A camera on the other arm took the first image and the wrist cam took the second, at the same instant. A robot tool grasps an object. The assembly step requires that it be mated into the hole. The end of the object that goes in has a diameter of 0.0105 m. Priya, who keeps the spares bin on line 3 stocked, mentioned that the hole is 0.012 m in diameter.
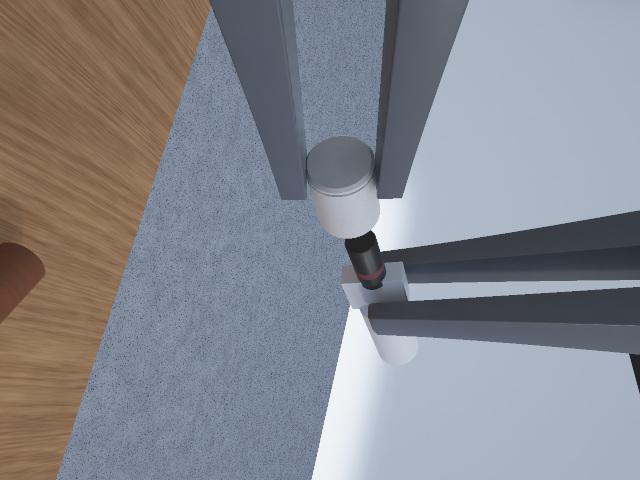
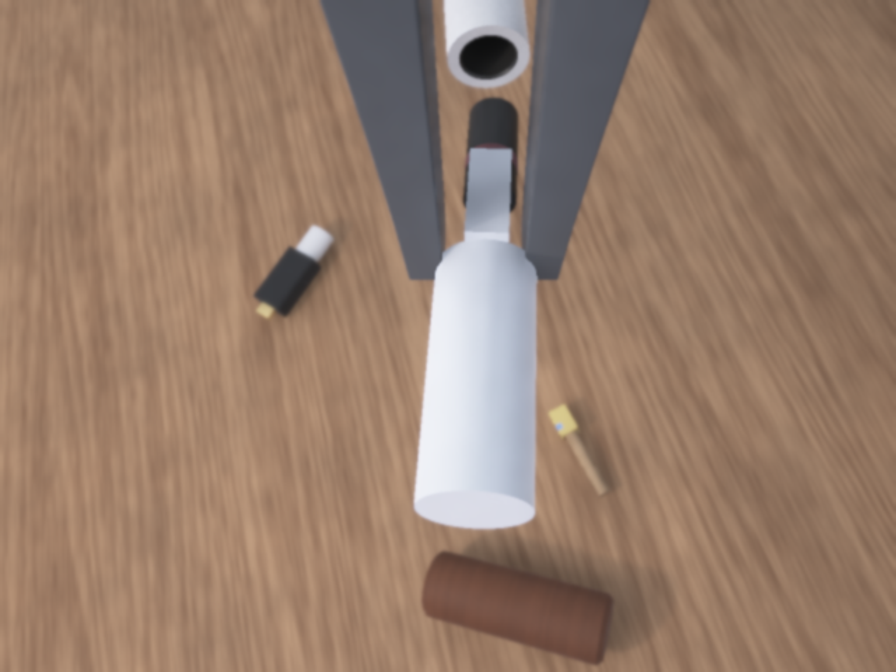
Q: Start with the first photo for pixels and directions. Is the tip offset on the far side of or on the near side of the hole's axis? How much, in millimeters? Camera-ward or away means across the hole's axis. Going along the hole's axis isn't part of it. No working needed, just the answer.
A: 0 mm
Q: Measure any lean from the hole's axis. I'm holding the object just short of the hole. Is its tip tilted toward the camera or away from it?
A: Away from the camera.
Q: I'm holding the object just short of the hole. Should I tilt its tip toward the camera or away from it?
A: Toward the camera.
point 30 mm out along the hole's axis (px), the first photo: (358, 257)
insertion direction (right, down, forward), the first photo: [-0.14, -0.48, -0.87]
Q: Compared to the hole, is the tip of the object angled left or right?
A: Left.
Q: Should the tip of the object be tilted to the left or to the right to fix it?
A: The tip should be tilted to the right.
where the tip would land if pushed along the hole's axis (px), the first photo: (354, 211)
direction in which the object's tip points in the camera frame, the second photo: [0.06, -0.86, 0.51]
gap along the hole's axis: 18 mm
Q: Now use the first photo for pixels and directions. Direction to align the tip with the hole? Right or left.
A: left
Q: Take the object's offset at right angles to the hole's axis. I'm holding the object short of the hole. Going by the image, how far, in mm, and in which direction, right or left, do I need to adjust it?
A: 2 mm, left
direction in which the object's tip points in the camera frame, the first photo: [-0.25, -0.56, -0.79]
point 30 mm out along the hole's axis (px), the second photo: (497, 168)
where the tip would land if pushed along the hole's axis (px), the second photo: (488, 52)
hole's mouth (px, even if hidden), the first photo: (349, 211)
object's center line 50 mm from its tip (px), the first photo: (385, 311)
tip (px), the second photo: (493, 115)
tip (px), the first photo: (360, 240)
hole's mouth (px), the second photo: (488, 58)
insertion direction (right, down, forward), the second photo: [-0.05, -0.91, 0.41]
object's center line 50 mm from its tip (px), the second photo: (483, 317)
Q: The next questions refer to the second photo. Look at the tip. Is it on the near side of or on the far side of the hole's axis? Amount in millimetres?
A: near side, 2 mm
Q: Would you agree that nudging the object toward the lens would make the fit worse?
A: Yes
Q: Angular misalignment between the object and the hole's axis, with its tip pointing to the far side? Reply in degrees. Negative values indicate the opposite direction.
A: 7
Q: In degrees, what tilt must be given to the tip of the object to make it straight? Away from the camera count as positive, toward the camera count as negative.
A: -7°
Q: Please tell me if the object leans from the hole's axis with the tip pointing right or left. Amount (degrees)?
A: right, 5 deg
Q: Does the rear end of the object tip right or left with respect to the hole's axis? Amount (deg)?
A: left, 5 deg
